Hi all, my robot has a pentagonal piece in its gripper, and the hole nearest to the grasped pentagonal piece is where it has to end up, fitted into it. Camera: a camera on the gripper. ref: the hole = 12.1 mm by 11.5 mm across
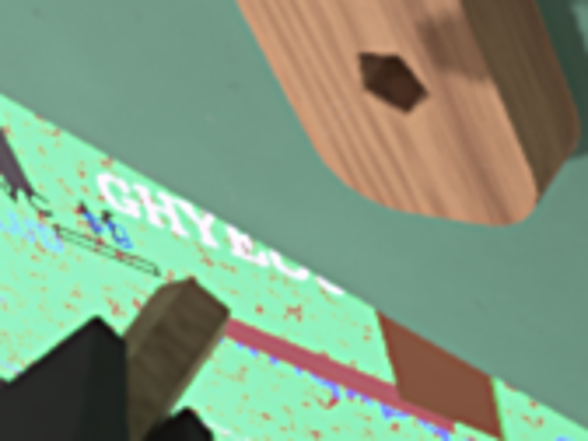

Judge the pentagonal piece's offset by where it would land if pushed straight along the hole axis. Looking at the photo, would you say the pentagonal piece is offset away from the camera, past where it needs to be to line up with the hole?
Yes
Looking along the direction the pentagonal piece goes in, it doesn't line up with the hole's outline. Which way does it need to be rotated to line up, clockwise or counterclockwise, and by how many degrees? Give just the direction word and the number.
clockwise 17.7
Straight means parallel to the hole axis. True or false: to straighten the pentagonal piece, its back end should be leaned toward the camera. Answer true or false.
false
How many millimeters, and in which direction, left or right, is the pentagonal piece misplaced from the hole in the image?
2.4 mm, left
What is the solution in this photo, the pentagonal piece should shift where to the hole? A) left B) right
B
